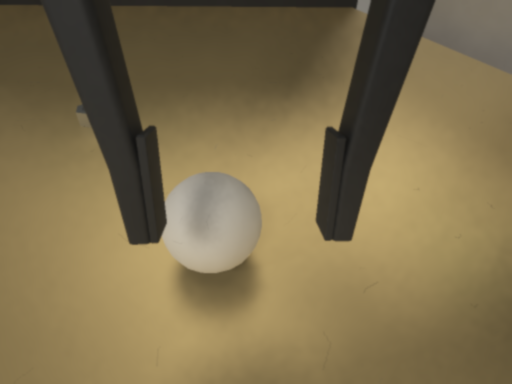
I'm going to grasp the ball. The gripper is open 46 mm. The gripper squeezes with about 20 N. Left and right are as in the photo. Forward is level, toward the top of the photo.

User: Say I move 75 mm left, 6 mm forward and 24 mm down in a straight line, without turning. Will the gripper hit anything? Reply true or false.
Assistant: false
